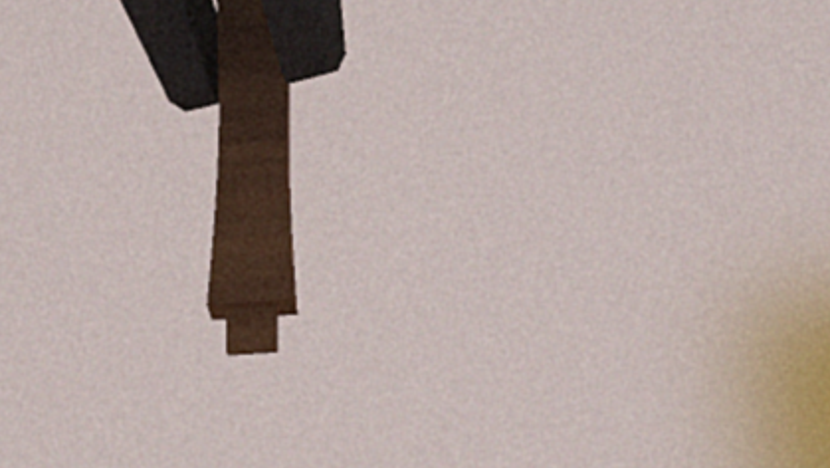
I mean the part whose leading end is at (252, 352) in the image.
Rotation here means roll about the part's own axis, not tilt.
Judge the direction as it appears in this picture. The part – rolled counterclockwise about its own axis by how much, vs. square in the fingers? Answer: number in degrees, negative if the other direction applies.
-16
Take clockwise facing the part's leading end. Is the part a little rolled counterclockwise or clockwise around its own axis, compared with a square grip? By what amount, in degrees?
clockwise, 16°
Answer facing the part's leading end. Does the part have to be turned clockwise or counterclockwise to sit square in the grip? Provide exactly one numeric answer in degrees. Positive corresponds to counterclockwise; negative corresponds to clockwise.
+16
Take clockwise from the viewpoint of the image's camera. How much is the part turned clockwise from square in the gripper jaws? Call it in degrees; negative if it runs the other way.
+16
